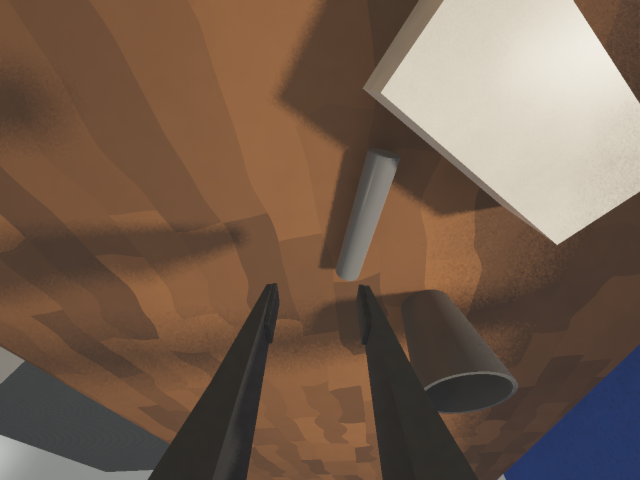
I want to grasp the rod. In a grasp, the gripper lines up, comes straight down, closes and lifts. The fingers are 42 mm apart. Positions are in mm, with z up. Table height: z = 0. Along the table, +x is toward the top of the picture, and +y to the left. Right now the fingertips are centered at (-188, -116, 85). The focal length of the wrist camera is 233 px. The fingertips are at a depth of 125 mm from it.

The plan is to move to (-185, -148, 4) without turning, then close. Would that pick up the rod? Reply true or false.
true
